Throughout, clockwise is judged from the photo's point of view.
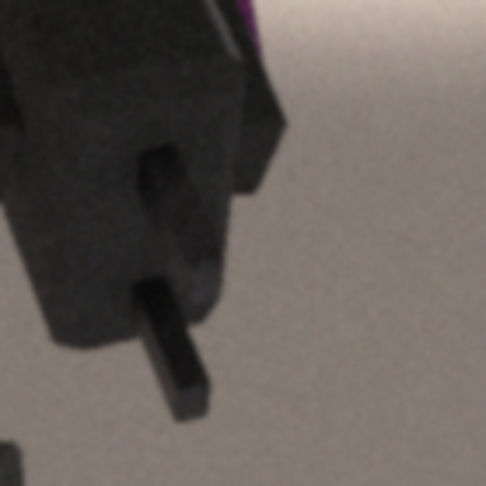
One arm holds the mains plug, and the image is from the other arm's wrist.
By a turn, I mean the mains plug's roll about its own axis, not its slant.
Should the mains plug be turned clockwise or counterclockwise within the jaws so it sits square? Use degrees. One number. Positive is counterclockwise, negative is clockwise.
-12
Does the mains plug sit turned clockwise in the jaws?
No
